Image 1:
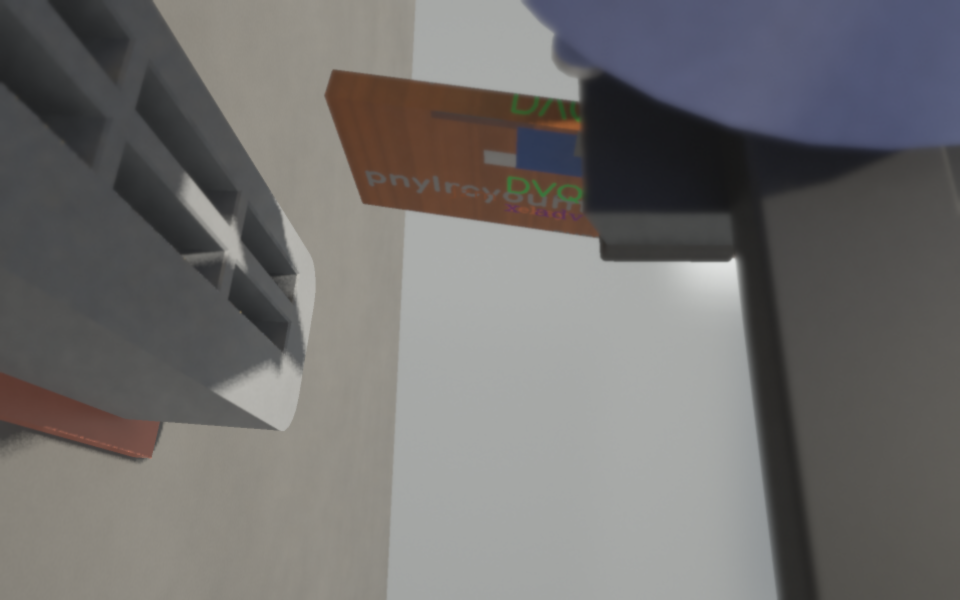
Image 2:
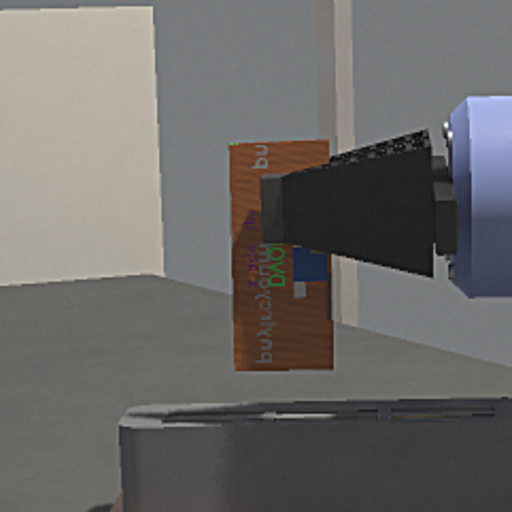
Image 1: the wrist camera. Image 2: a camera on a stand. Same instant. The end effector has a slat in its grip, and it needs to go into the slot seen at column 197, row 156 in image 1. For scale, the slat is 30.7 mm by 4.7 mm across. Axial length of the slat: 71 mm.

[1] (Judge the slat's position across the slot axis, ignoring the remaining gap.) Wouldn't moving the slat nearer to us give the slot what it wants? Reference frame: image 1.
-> Yes
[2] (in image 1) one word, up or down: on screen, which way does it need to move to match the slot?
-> down
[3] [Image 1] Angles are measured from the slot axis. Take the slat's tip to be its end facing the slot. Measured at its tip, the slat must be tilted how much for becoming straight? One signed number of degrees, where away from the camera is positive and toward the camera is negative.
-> -3°
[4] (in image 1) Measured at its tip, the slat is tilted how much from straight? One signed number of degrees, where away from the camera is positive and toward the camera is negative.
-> +3°
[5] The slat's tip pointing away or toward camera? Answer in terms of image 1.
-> away
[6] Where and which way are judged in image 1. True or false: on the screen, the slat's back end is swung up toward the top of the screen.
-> False
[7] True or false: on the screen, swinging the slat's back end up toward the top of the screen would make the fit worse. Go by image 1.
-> False
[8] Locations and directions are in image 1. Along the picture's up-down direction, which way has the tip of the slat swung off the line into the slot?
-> Upward
